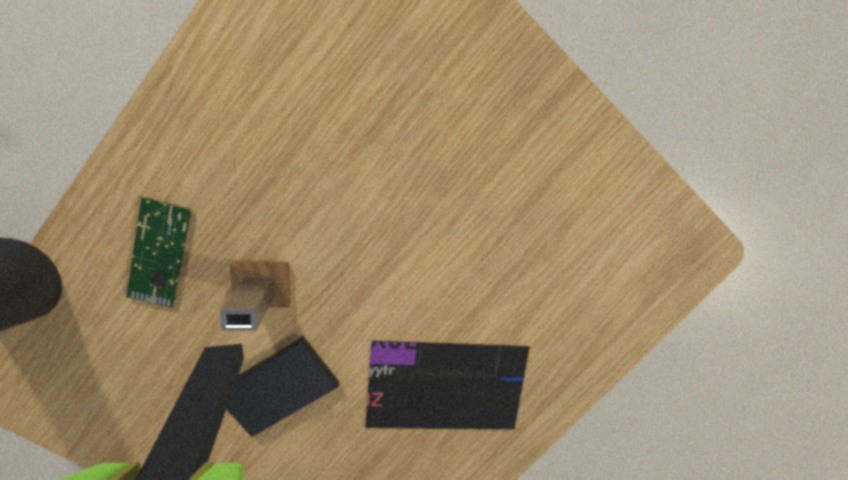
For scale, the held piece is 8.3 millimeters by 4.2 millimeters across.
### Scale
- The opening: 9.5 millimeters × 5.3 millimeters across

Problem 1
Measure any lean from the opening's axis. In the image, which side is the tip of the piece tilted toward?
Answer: Left
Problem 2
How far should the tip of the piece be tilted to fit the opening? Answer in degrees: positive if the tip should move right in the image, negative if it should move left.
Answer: +5°
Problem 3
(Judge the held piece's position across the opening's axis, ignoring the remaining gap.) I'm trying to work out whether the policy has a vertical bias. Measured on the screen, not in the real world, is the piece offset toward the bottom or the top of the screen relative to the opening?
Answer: Top
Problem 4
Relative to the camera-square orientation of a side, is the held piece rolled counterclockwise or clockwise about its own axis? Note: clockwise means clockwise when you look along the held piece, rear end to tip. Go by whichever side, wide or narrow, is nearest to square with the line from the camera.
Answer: Counterclockwise
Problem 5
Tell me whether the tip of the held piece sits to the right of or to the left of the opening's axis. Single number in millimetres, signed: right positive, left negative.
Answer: 20.3
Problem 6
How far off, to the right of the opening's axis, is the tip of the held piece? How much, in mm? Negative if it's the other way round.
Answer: 20.3
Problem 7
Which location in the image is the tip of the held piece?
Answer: [224, 352]
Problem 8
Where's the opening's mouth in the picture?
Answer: [238, 320]
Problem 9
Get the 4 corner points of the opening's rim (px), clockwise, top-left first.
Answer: [225, 314], [250, 314], [250, 326], [226, 326]
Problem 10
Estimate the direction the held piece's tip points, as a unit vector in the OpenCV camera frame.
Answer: [-0.19, -0.29, 0.94]
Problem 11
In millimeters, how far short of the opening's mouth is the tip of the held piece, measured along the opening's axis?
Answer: 71.4 mm
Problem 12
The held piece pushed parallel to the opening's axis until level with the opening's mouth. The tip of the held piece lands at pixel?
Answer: [283, 255]
